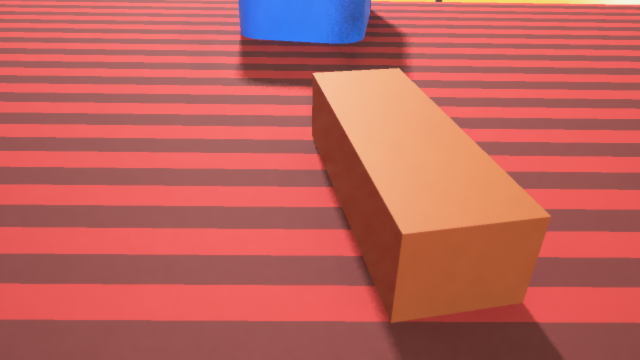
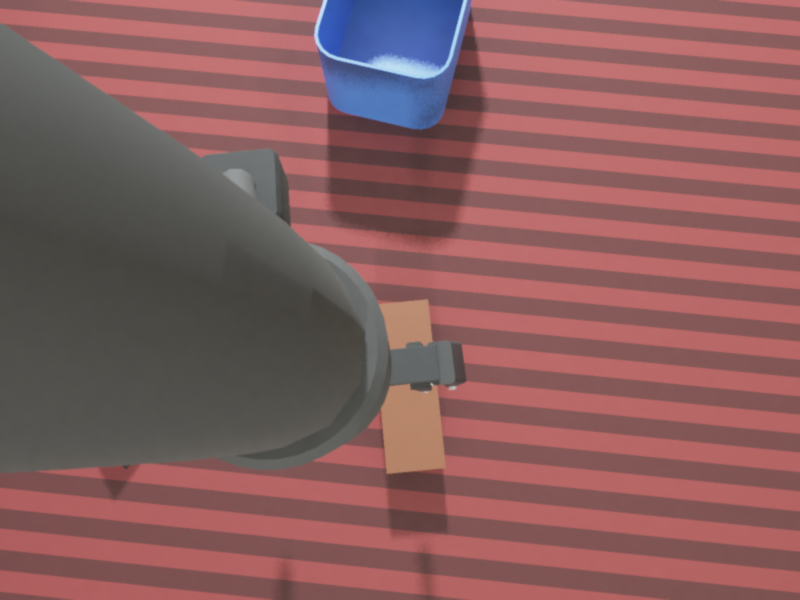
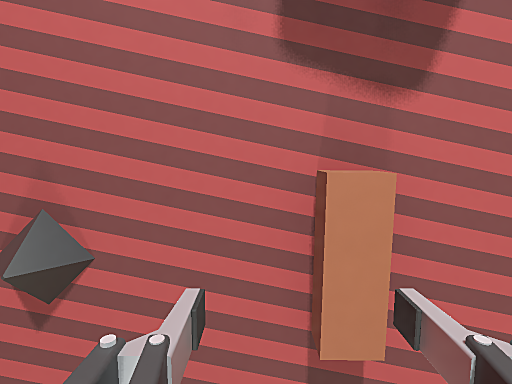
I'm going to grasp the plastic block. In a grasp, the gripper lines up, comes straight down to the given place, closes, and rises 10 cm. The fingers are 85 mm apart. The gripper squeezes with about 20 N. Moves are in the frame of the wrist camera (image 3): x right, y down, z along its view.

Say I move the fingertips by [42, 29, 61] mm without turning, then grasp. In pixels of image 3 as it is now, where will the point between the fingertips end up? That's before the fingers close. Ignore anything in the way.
[350, 316]

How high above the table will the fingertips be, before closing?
24 mm

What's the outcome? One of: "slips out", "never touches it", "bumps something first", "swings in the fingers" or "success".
success

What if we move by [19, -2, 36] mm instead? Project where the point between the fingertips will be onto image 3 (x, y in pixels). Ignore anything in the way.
[323, 279]

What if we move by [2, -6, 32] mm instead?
[294, 274]

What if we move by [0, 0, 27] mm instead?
[292, 286]

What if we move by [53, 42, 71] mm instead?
[362, 329]

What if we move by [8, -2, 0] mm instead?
[317, 302]

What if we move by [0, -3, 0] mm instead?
[299, 300]

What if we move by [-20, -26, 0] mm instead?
[255, 248]
